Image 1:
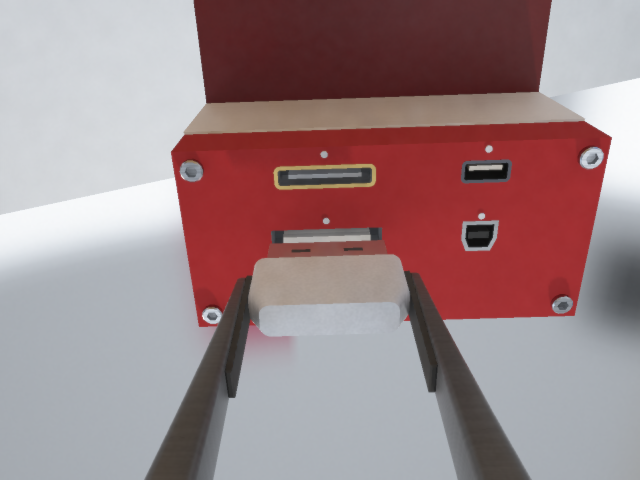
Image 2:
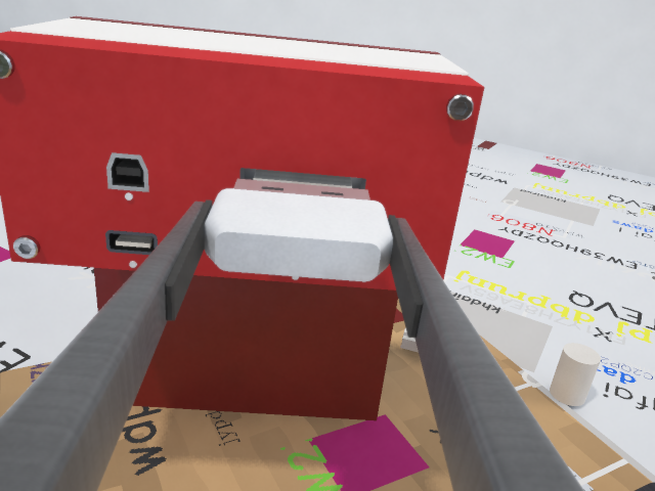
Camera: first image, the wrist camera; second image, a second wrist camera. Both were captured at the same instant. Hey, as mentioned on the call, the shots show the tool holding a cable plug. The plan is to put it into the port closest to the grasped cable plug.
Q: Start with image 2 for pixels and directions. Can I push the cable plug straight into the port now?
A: Yes. It's lined up and straight, so push it straight in.

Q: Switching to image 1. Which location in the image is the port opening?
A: (326, 240)

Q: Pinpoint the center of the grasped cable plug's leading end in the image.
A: (327, 253)

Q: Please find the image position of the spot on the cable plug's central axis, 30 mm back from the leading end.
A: (329, 310)

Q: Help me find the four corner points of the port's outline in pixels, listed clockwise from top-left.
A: (270, 230), (382, 227), (381, 250), (272, 254)

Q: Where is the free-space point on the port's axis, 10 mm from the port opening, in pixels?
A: (327, 256)

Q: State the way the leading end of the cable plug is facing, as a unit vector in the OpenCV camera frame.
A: [0.00, -0.45, 0.89]

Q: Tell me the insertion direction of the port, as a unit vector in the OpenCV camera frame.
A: [0.00, -0.45, 0.89]

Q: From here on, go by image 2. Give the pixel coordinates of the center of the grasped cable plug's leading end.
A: (301, 197)

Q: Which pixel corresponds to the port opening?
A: (302, 187)

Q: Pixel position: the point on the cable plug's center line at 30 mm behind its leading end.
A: (298, 248)

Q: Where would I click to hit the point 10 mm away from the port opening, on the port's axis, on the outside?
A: (301, 200)

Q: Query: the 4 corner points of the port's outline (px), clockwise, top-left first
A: (240, 167), (366, 178), (362, 206), (239, 195)

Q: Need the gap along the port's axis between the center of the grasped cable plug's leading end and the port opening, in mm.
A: 8.0 mm

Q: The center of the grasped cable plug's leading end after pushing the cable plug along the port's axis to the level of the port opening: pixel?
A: (302, 187)

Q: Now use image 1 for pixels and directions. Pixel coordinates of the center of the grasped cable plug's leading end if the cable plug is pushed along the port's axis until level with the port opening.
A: (326, 240)
